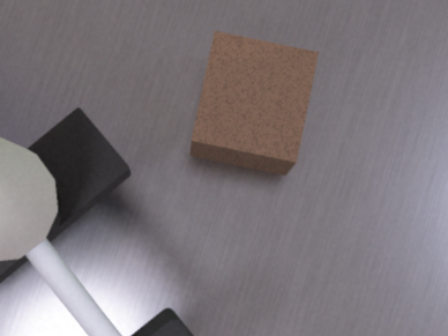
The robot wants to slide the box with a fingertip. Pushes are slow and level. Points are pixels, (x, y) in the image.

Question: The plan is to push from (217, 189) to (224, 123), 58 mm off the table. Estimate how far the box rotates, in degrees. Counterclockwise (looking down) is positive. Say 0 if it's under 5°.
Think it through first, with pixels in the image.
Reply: In the image, it goes mostly up.
The center of mass is at (251, 106). Projected to the push's height, it's at (254, 99).
The push's line passes left of the center of mass.
Pushing up, left of the center of mass, turns it clockwise.
Answer: -15
